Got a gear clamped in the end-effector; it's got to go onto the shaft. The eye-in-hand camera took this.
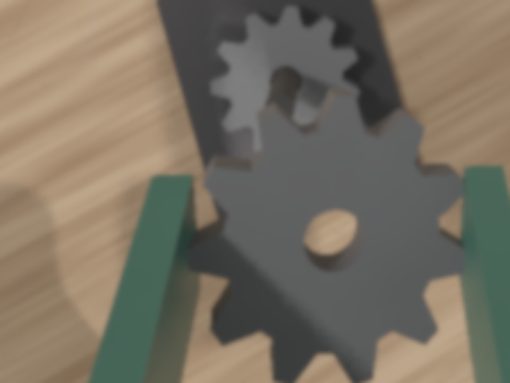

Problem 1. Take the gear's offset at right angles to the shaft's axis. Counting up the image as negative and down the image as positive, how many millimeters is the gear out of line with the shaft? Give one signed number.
+1 mm
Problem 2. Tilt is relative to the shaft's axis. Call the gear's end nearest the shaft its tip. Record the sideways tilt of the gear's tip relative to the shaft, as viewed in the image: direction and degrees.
Left, 5°
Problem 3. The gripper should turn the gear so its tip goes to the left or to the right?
So the tip goes to the right.
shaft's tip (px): (279, 110)
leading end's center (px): (328, 224)
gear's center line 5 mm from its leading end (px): (331, 234)
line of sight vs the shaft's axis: 12 deg
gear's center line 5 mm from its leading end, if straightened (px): (328, 236)
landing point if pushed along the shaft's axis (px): (326, 114)
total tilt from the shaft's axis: 6 deg
